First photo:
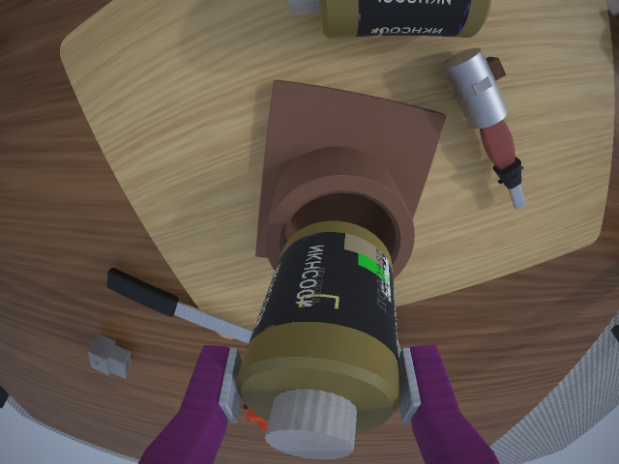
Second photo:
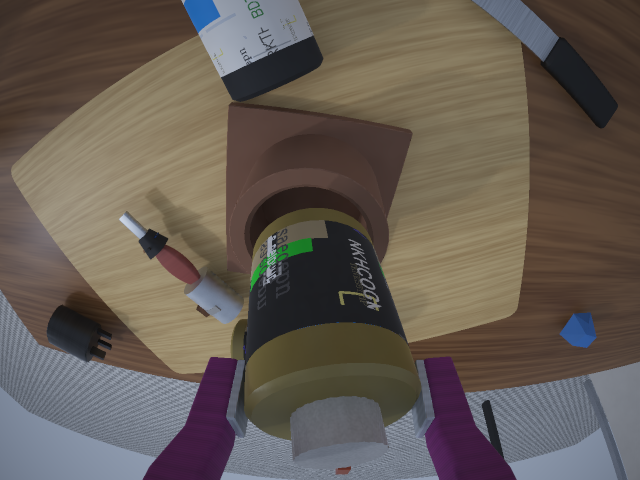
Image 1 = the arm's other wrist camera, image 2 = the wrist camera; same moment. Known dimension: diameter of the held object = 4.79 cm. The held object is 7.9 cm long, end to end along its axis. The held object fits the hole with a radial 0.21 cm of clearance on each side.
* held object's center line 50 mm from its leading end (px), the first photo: (322, 363)
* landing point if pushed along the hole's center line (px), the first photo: (334, 250)
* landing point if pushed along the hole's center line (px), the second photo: (314, 238)
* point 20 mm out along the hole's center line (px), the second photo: (305, 274)
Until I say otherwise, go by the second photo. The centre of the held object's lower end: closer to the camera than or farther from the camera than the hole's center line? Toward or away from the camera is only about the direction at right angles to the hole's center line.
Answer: closer
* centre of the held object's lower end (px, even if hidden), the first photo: (336, 266)
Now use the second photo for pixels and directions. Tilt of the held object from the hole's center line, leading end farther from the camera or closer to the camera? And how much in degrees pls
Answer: farther, 0.9 deg
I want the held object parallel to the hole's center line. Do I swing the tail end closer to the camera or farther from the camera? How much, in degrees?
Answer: farther, 0.9 deg
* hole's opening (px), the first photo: (340, 246)
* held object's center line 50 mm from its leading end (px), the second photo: (328, 364)
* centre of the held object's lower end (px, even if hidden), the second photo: (313, 256)
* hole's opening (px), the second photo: (308, 242)
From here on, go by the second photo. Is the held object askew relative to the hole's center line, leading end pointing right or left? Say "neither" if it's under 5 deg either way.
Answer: left
